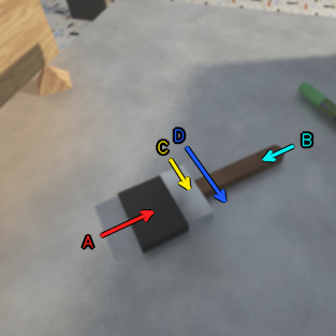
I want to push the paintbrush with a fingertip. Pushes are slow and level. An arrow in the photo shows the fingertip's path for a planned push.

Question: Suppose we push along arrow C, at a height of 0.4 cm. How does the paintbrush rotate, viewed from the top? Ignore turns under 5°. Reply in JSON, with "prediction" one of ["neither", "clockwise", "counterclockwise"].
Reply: {"prediction": "neither"}
